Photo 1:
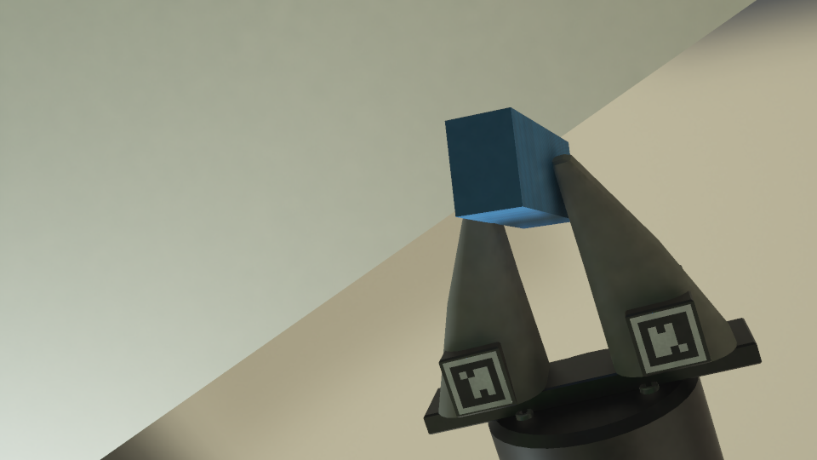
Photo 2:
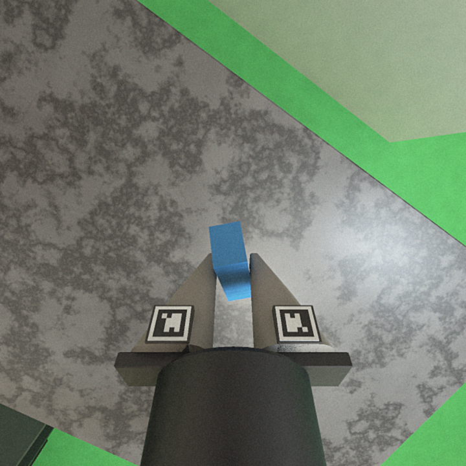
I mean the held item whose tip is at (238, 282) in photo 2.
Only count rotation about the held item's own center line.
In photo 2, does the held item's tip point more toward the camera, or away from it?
away
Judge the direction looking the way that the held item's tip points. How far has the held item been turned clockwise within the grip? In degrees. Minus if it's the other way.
-8
